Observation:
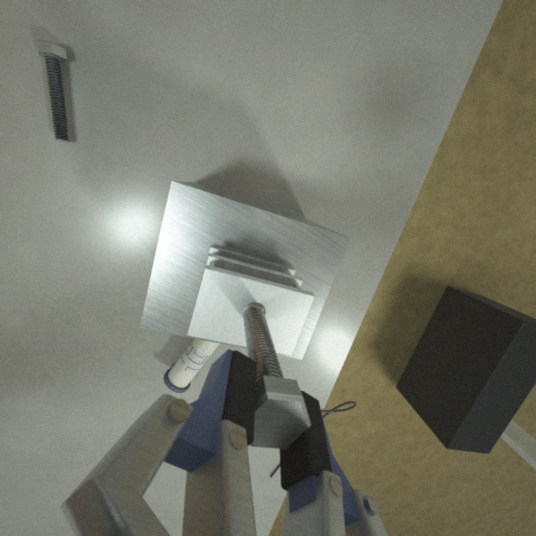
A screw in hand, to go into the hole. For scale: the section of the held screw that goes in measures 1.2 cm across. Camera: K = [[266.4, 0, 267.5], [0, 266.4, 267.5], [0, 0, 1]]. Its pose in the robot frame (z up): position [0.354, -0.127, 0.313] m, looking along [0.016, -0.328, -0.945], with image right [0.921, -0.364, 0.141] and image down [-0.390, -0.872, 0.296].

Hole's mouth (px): [254, 312]
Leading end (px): [253, 315]
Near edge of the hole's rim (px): [252, 302]
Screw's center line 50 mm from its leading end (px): [265, 370]
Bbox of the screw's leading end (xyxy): [243, 305, 263, 324]
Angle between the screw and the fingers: 16°
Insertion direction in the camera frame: [-0.14, -0.30, 0.94]
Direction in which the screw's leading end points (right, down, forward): [-0.14, -0.24, 0.96]
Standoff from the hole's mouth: 0.4 mm
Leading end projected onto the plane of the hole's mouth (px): [253, 314]
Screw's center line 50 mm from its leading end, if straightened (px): [265, 376]

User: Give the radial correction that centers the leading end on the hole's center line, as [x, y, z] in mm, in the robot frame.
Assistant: [1.0, 1.1, 0.0]

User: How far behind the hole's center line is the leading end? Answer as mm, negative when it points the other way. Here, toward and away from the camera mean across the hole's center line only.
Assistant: 1.3

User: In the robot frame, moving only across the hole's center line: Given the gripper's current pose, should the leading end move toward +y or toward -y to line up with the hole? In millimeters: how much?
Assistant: +y, 1.1 mm

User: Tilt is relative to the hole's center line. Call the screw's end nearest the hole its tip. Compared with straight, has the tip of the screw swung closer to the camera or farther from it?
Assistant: farther

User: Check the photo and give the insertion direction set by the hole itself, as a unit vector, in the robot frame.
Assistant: [0.00, 0.00, -1.00]

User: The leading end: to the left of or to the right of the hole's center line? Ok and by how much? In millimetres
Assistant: Left, 0.8 mm
